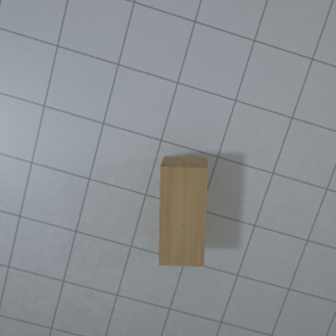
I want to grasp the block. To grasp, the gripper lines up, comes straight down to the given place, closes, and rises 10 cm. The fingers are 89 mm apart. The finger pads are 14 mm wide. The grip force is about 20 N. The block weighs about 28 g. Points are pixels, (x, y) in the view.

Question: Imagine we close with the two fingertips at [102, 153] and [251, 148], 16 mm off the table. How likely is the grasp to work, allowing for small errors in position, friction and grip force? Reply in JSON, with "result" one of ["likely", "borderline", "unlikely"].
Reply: {"result": "borderline"}
